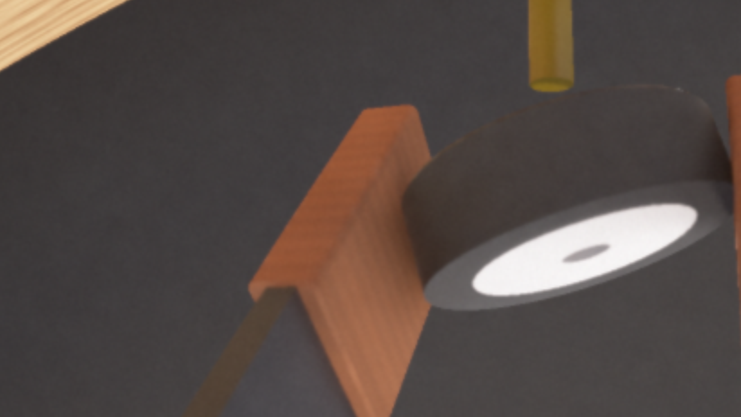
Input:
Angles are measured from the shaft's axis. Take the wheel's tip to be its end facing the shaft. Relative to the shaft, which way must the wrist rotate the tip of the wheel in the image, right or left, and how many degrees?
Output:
Right, 15.9 degrees

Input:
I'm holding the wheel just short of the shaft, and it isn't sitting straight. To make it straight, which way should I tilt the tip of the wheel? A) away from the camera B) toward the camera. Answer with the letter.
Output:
B

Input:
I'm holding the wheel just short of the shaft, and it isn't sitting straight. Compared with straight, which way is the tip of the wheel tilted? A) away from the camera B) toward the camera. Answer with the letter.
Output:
A

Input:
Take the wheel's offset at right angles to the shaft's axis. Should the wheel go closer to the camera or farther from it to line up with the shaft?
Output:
Closer

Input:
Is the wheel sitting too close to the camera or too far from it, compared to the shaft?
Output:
Too far
